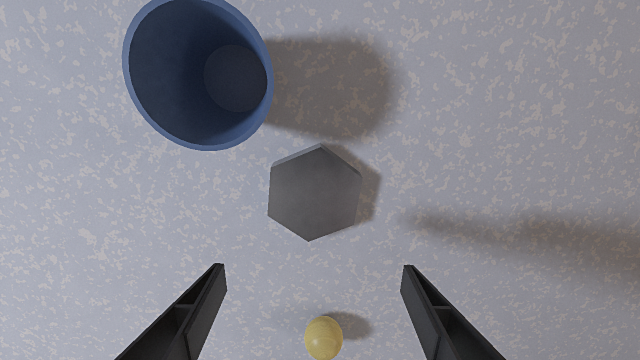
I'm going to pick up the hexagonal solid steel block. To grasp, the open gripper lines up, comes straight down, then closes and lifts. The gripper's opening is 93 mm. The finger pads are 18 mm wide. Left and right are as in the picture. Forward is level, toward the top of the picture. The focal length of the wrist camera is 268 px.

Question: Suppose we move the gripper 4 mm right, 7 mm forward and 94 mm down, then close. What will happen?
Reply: The fingers miss it, and close on air.

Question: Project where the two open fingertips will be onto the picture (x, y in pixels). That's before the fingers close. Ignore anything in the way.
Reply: (265, 194) and (374, 196)

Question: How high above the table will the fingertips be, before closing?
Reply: 20 mm

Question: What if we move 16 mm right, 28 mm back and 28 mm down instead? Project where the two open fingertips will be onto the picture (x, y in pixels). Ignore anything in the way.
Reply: (268, 282) and (408, 283)

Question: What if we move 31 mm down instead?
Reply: (241, 243) and (387, 245)
